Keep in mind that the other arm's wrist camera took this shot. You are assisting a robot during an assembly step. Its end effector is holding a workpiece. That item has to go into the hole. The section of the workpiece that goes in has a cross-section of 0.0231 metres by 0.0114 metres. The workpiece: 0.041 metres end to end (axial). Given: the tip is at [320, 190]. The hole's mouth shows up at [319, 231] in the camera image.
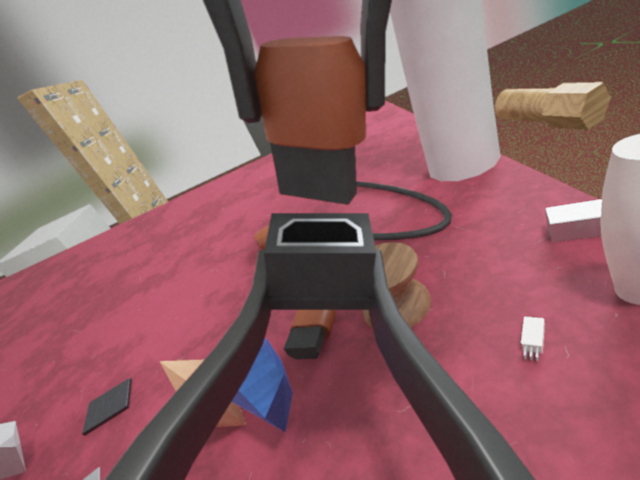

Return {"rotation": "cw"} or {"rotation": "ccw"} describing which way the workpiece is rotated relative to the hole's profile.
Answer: {"rotation": "cw"}
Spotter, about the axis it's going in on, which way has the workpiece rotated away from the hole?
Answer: Clockwise
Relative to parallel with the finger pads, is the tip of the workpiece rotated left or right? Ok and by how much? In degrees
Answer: 0.0°
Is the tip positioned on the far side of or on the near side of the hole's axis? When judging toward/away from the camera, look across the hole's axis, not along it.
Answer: Far side
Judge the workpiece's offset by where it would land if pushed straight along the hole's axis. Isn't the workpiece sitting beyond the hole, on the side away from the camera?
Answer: Yes
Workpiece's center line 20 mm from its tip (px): [314, 127]
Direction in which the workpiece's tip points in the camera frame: [0.09, 0.80, 0.59]
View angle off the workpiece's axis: 61.2°
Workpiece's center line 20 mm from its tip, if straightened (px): [320, 127]
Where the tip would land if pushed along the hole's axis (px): [320, 218]
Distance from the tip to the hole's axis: 7 mm
